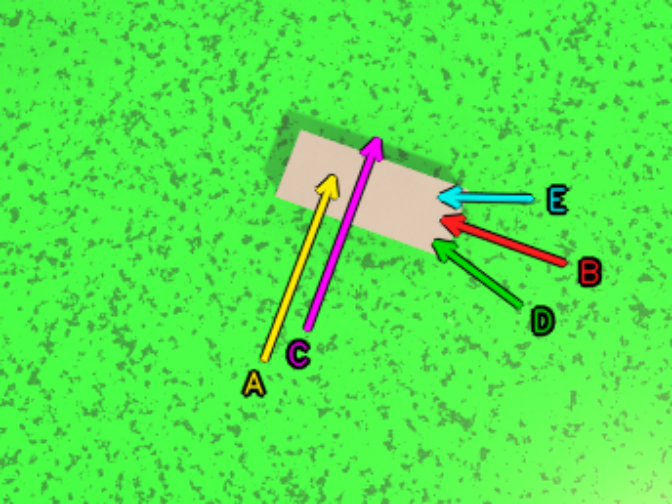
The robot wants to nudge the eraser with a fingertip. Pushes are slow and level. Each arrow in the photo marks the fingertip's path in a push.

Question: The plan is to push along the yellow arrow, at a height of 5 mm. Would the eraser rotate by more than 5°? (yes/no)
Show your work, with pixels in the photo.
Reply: The push goes from (264, 359) to (332, 178).
In the photo, it goes mostly up.
The center of mass is at (373, 194).
The push's line passes left of the center of mass.
Pushing up, left of the center of mass, turns it clockwise.
Answer: yes
